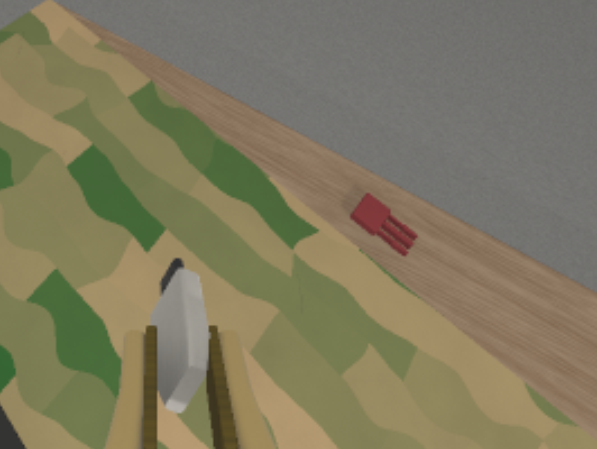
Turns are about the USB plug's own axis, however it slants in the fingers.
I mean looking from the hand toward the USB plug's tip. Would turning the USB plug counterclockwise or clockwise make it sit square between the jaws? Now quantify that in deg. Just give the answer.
27.0 degrees counterclockwise

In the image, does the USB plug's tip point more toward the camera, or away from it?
Away

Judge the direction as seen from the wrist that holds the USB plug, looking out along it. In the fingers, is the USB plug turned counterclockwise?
No
